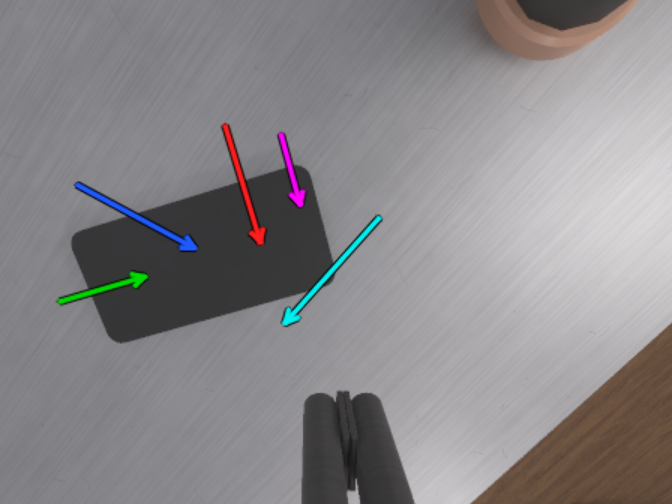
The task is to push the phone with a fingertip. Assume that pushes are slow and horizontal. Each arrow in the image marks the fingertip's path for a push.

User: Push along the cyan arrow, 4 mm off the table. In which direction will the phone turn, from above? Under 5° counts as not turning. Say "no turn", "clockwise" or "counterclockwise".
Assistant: clockwise
